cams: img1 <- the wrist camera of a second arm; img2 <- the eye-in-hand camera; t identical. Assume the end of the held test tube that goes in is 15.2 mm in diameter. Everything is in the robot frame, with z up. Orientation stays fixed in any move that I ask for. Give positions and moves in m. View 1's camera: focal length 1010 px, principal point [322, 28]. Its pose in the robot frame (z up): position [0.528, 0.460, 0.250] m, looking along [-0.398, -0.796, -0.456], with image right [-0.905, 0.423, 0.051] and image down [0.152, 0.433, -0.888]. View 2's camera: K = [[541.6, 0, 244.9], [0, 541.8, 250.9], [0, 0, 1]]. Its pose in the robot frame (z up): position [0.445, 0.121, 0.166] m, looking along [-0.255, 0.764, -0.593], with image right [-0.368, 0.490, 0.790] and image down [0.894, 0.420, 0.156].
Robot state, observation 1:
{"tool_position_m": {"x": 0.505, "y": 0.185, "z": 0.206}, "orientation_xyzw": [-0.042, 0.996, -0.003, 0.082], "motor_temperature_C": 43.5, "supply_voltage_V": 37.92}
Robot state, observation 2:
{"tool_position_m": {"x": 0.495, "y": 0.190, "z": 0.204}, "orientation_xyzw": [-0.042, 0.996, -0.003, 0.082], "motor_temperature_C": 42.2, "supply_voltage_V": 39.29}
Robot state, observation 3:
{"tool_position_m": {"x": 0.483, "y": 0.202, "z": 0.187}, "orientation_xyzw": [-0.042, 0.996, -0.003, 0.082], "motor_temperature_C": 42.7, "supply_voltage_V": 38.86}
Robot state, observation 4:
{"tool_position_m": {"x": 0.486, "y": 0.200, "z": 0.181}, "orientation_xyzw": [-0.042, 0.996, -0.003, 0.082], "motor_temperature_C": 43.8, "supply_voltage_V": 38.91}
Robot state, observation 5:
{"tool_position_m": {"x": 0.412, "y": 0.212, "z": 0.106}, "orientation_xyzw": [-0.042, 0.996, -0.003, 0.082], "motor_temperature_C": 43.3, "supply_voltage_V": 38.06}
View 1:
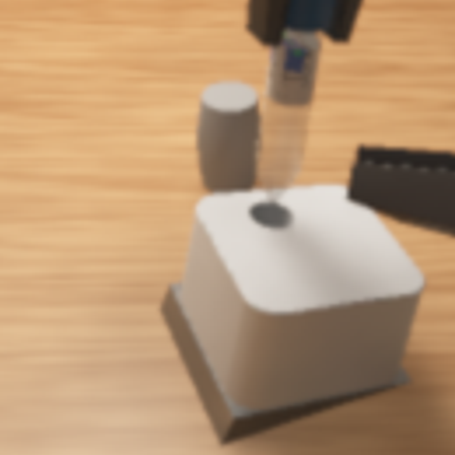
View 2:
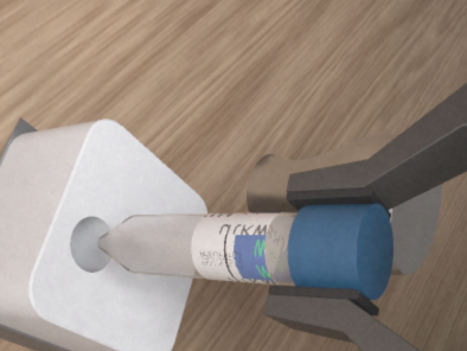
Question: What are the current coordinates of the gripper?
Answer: {"x": 0.412, "y": 0.212, "z": 0.106}
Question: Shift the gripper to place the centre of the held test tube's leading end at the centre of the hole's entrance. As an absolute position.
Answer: {"x": 0.413, "y": 0.213, "z": 0.101}
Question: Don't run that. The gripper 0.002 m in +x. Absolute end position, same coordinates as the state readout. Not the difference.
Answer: {"x": 0.414, "y": 0.212, "z": 0.106}
